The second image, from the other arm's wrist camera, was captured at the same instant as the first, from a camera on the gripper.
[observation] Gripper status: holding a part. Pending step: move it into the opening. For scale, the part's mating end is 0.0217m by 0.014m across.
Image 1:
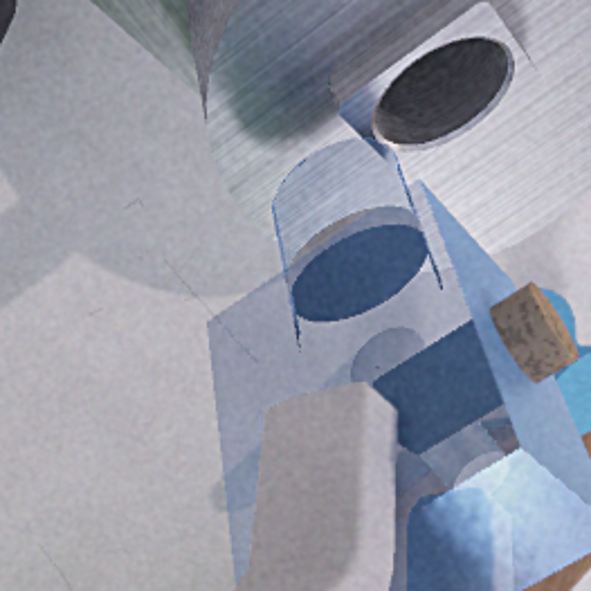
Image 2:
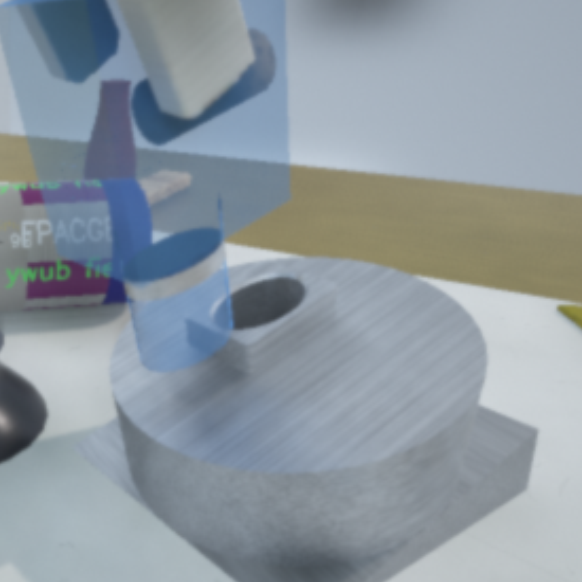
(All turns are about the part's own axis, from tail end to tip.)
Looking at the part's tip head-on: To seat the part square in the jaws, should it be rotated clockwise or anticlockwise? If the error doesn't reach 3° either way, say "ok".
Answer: Anticlockwise

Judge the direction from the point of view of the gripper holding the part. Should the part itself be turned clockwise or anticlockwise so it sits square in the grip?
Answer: Clockwise

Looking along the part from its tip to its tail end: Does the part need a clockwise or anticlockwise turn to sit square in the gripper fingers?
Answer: Anticlockwise

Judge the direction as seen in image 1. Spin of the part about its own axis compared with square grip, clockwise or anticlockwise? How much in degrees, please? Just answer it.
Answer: Anticlockwise, 6°
